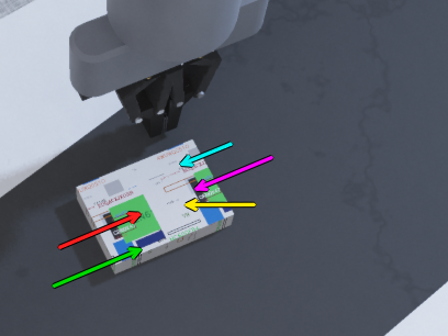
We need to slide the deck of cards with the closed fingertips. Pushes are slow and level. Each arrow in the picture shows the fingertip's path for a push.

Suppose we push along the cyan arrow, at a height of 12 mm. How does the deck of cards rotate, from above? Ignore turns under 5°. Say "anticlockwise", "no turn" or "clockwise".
anticlockwise
